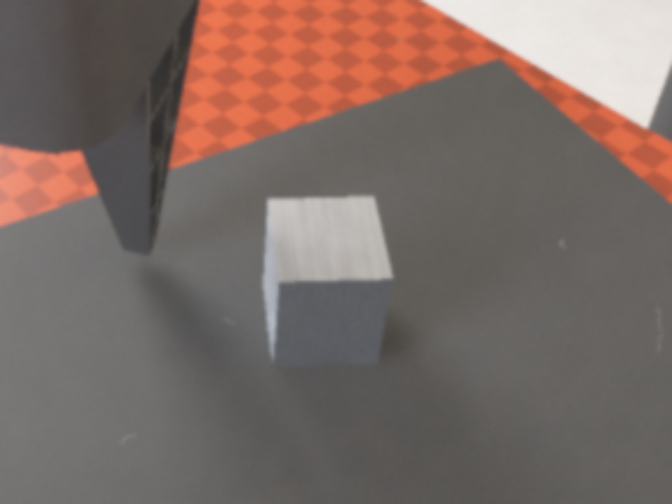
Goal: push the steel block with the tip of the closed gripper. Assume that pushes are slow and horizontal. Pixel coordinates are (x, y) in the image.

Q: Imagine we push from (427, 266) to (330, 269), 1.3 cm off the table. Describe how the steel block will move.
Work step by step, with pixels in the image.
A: In the image, it goes mostly left.
The center of mass is at (323, 281). Projected to the push's height, it's at (321, 293).
The push's line passes above the center of mass.
Pushing left, above the center of mass, turns it counterclockwise.
Answer: It slides, and turns counterclockwise by about 25° (seen from above).
